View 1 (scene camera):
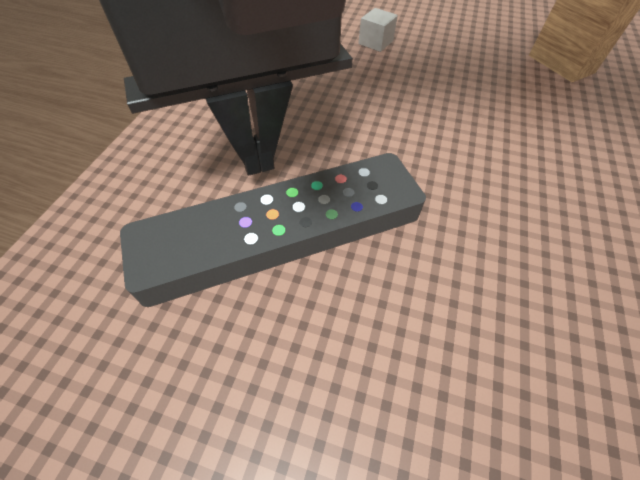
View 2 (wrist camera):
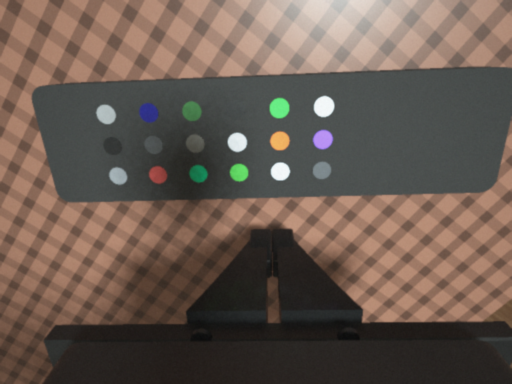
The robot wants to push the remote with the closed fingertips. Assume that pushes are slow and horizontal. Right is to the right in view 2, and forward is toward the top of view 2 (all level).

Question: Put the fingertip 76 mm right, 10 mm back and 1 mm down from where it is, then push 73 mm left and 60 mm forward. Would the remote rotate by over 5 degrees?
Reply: Yes
